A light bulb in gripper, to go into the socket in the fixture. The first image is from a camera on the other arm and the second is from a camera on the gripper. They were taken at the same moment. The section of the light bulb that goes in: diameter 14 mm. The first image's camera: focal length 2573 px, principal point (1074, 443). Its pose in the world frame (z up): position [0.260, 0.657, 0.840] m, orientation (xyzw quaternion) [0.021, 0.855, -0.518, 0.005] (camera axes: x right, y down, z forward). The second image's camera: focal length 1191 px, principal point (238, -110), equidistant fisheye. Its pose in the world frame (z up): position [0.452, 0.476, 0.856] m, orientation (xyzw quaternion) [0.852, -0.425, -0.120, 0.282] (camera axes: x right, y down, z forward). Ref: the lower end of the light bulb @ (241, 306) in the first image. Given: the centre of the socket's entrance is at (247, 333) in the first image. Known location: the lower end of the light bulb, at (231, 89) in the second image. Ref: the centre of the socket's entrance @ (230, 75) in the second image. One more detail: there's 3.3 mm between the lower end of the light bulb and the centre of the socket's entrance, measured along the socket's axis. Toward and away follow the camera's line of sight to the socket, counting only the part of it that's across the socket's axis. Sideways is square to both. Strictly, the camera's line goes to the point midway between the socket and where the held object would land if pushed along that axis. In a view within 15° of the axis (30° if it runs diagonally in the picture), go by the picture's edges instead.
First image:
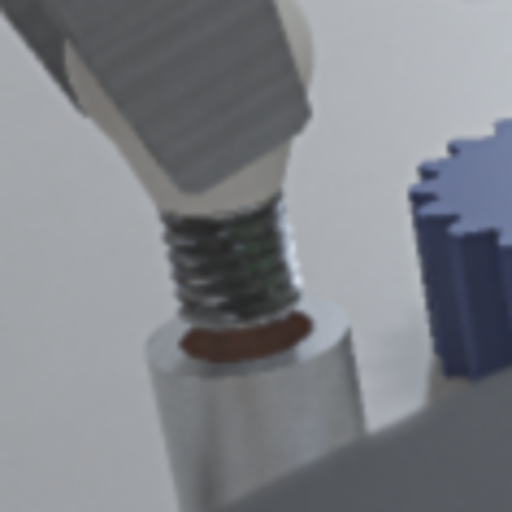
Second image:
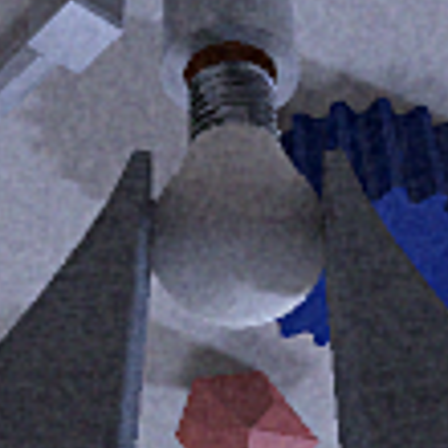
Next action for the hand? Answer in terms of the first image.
It's lined up and straight, so slide it straight in.
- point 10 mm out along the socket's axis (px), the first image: (231, 251)
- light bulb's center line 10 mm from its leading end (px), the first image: (224, 223)
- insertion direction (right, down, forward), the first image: [0.03, 0.89, 0.46]
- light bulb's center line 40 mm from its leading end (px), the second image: (240, 297)
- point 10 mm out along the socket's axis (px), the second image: (232, 120)
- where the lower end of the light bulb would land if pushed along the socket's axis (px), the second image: (230, 74)
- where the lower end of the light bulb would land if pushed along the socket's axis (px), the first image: (246, 333)
